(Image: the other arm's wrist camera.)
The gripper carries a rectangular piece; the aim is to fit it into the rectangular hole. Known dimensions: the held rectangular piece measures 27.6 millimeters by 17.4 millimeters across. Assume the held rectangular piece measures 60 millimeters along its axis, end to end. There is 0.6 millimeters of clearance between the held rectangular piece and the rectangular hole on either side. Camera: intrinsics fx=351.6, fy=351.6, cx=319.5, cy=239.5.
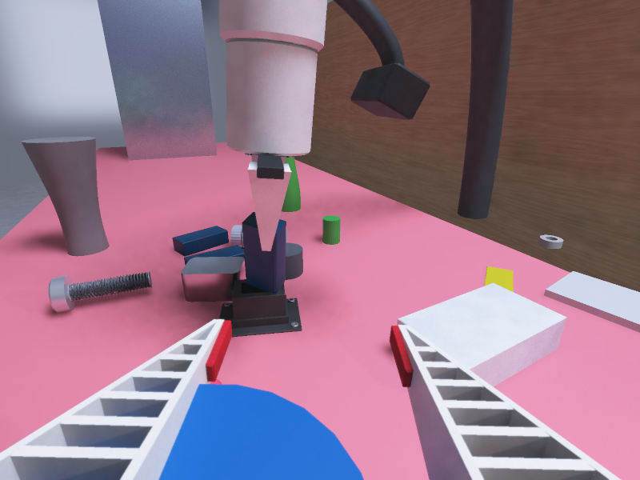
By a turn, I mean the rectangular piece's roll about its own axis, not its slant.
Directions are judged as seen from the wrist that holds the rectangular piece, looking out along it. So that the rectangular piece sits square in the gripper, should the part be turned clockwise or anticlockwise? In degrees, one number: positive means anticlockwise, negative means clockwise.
29
